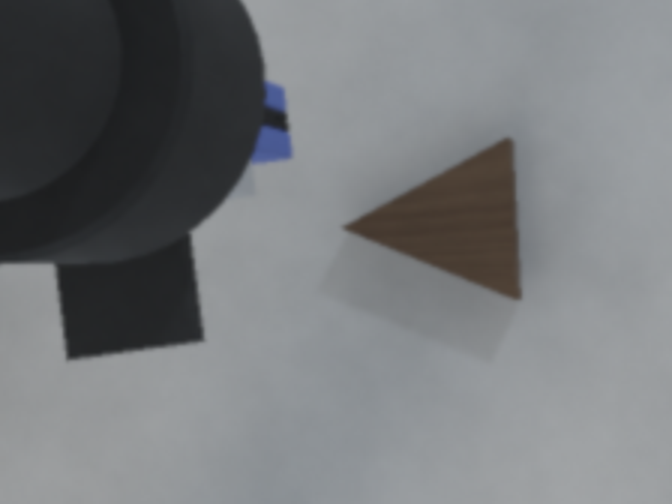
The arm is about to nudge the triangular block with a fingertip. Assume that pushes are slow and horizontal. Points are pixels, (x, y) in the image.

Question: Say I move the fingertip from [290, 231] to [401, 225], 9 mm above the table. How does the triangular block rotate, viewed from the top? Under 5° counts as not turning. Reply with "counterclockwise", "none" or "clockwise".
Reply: none
